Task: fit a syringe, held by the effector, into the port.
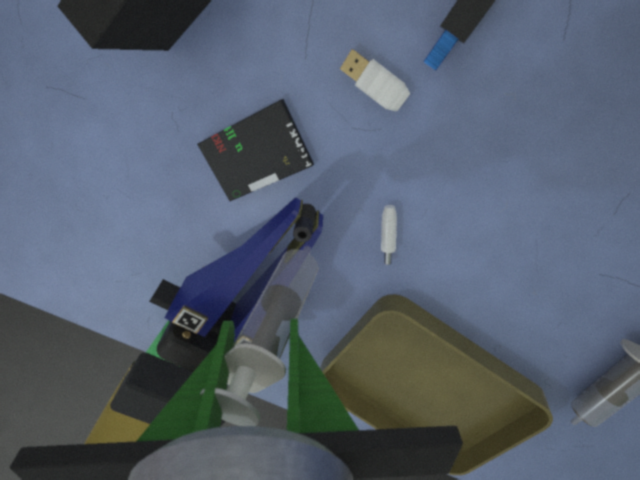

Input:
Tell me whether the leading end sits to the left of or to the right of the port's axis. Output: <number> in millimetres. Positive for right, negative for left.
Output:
+4.4
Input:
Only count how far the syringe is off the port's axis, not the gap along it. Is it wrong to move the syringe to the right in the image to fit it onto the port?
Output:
Yes
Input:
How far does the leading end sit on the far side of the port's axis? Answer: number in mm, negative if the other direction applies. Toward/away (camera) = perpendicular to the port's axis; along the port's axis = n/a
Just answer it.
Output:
+2.5
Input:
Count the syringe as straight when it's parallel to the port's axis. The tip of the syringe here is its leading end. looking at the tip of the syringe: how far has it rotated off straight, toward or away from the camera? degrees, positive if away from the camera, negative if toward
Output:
-5.1°
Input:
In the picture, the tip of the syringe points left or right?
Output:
right
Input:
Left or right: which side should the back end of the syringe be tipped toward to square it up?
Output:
Right
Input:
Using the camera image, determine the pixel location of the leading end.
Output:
(307, 248)
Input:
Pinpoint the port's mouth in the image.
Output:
(302, 235)
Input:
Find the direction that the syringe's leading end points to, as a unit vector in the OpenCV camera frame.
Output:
[0.29, -0.62, 0.73]
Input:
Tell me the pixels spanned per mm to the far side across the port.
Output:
1.5
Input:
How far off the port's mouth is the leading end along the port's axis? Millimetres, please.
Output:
7.1 mm
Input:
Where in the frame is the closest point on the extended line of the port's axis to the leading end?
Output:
(300, 243)
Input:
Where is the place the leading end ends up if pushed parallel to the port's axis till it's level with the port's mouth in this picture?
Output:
(309, 240)
